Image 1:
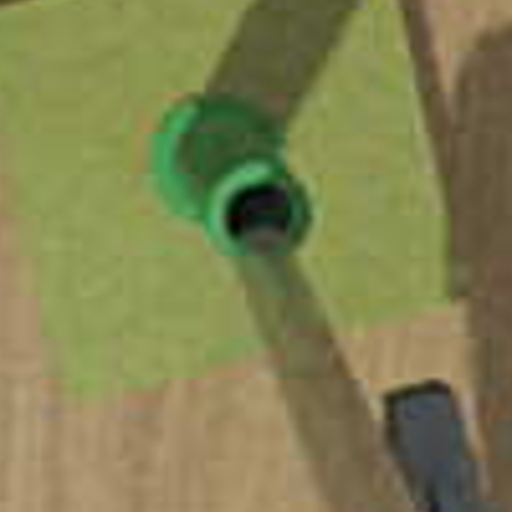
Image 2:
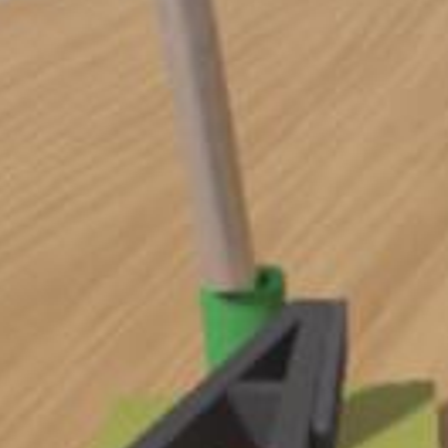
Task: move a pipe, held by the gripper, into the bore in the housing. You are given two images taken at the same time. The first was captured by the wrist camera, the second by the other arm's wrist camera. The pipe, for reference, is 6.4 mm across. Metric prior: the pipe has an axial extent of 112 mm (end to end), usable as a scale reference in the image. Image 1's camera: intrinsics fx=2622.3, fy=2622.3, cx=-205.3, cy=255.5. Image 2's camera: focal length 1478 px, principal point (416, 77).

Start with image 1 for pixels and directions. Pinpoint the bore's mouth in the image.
(259, 215)
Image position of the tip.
(262, 258)
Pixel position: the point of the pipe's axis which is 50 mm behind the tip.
(332, 426)
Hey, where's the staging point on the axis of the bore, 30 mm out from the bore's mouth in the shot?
(318, 293)
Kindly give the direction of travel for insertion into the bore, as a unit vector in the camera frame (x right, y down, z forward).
[0.00, -0.24, 0.97]
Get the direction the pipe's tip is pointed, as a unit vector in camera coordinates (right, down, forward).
[0.06, -0.26, 0.96]
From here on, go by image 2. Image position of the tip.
(230, 279)
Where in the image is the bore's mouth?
(242, 279)
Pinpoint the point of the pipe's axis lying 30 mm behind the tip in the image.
(189, 33)
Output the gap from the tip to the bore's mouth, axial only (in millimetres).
1.7 mm
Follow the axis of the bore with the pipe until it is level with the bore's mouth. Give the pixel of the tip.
(231, 293)
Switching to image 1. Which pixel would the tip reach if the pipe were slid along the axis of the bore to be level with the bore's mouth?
(259, 254)
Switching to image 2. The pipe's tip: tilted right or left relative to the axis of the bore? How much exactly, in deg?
right, 4°
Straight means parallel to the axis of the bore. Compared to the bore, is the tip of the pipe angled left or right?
Right.
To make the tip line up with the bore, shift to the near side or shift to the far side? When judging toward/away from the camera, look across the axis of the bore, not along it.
far side
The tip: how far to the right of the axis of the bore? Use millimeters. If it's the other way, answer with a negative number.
-1.4
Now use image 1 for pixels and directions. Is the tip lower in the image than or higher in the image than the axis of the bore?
lower
